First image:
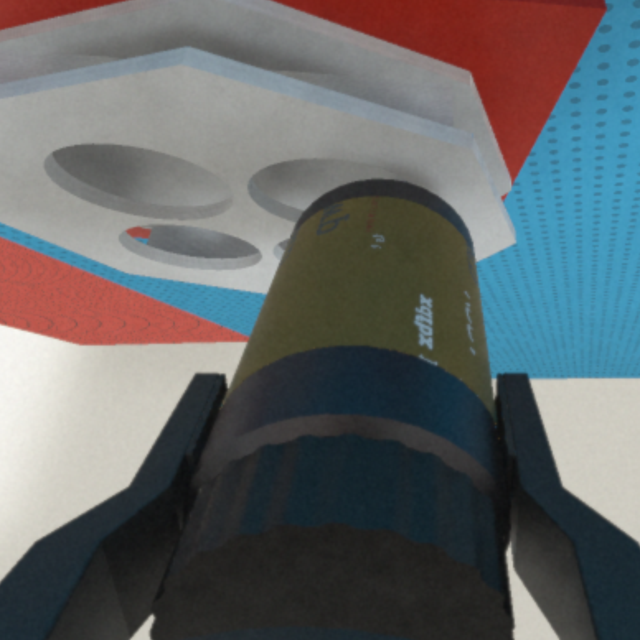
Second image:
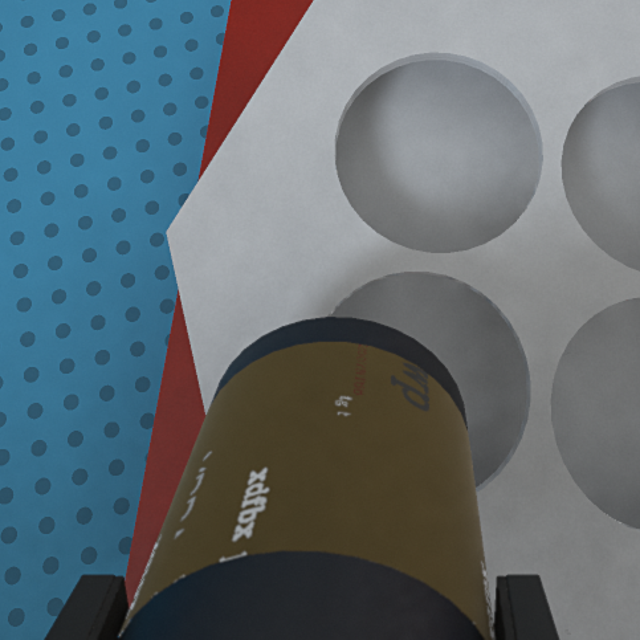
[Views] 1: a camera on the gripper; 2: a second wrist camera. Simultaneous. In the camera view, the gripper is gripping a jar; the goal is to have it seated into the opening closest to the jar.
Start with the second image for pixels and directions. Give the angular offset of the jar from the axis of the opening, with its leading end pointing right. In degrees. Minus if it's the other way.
1

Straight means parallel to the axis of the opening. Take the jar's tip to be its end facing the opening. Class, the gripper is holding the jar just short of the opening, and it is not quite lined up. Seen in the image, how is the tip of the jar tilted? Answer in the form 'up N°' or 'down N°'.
up 34°

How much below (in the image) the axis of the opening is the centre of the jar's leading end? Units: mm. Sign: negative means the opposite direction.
7.2

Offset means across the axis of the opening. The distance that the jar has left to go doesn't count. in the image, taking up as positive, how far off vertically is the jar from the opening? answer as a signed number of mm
-7.2 mm

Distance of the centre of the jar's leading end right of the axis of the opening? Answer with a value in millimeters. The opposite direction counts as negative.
-18.3

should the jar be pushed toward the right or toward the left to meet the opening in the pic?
toward the right
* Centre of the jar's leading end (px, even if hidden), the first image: [382, 256]
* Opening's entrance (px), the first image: [335, 198]
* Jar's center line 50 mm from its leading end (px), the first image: [363, 407]
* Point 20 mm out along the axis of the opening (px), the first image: [327, 257]
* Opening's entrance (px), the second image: [417, 385]
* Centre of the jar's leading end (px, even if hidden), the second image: [339, 422]
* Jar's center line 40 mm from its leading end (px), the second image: [320, 578]
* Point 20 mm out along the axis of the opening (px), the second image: [420, 388]
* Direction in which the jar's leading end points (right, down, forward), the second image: [0.00, -0.32, 0.95]
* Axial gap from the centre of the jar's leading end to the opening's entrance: 21.6 mm
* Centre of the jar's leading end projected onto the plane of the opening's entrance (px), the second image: [345, 415]
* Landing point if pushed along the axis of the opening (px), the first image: [387, 190]
